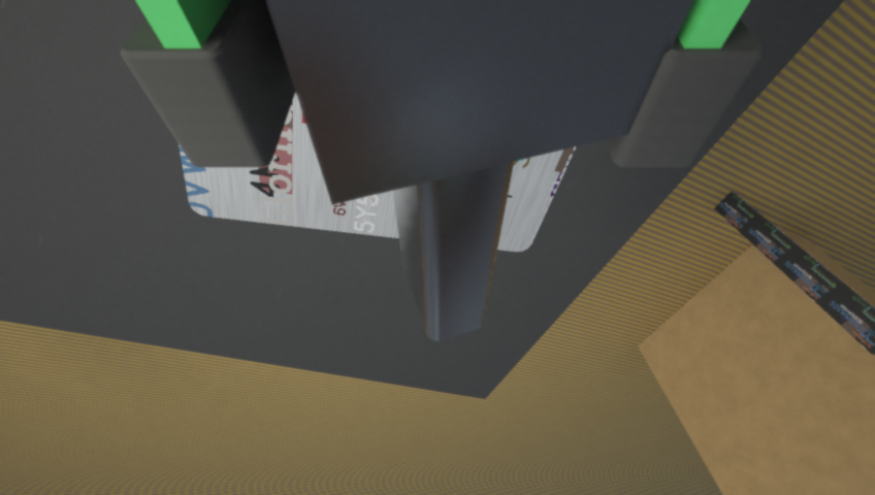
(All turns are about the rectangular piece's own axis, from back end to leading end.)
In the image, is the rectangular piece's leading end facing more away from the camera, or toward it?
away
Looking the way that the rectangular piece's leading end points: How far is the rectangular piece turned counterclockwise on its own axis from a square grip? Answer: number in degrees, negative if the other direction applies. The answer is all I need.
+19
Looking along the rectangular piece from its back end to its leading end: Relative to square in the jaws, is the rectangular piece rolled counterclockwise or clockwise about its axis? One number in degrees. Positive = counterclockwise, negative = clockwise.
+19
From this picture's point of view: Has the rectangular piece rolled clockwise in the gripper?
no
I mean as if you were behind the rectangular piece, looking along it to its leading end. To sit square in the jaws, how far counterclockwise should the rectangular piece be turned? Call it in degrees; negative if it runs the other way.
-19
